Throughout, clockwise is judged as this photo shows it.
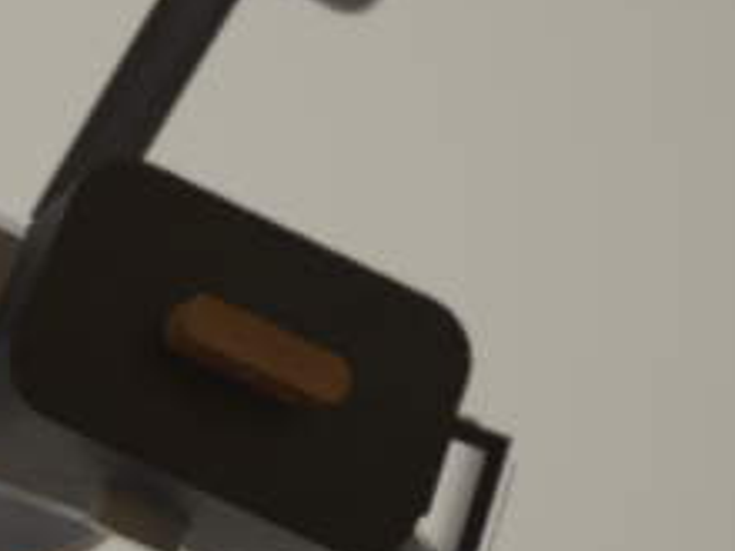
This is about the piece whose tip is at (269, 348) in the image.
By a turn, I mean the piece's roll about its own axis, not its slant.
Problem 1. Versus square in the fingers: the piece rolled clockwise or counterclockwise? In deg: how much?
4.6° clockwise
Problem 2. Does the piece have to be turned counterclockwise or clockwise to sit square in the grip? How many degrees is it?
4.6° counterclockwise
